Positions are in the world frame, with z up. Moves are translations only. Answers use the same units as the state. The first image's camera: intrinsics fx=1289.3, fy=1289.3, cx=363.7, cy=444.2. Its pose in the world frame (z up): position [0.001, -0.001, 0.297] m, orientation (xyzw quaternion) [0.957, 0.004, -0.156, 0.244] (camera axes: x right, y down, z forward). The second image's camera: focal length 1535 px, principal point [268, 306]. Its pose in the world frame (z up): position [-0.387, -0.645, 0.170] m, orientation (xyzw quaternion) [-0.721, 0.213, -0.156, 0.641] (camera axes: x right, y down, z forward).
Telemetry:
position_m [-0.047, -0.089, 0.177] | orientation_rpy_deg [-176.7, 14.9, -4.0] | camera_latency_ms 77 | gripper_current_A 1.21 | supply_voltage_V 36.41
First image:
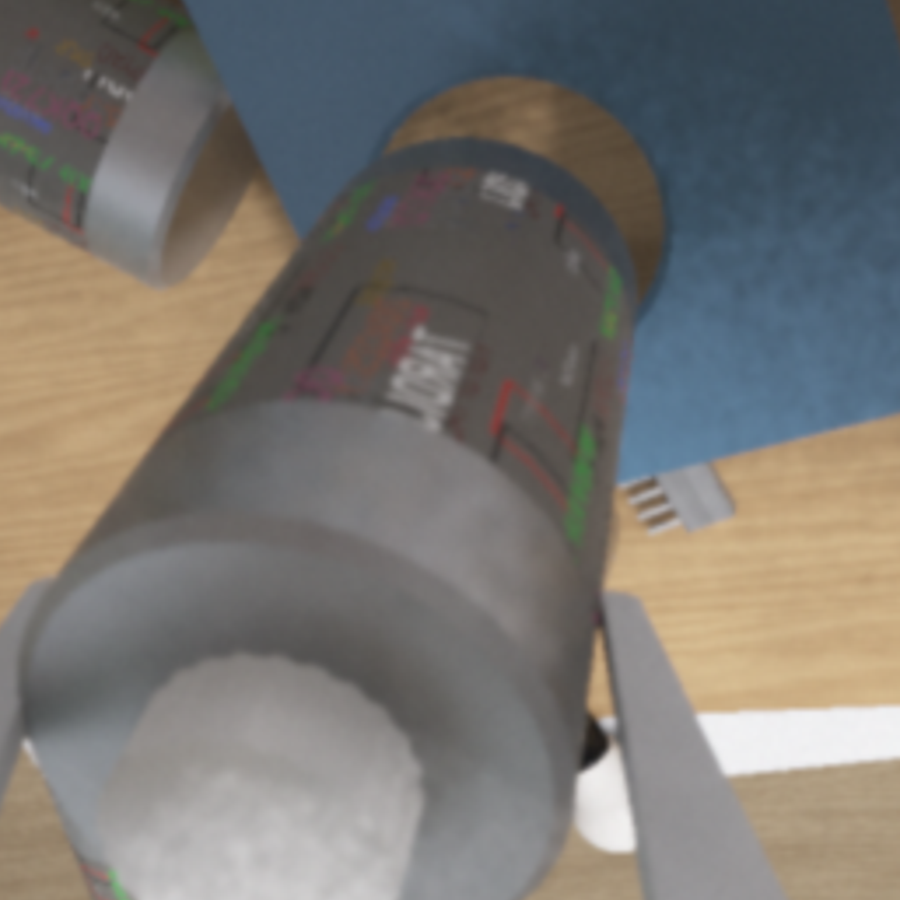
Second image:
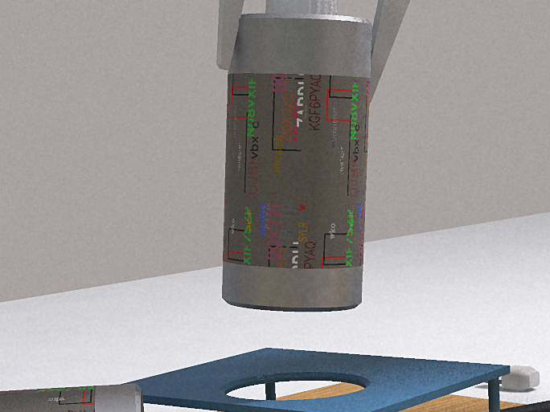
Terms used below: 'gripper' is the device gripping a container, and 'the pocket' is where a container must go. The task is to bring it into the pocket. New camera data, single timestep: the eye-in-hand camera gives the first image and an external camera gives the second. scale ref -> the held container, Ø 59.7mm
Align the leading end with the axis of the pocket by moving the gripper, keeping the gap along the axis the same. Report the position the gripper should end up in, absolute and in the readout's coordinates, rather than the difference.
[-0.047, -0.089, 0.177]
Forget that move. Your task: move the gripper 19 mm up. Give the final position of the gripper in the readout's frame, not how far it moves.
[-0.047, -0.089, 0.196]
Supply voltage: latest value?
36.41 V
